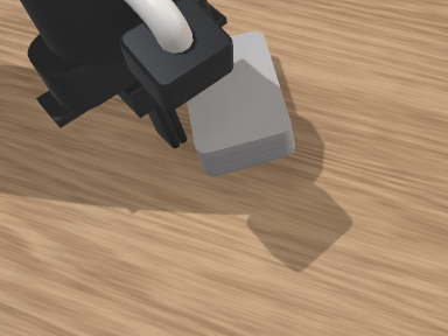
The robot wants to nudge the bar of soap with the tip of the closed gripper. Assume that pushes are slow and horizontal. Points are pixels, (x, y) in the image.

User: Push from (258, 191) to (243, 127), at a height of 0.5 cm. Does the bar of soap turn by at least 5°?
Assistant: No.

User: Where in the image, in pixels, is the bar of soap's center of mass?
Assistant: (235, 99)

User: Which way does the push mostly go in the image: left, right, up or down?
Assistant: up
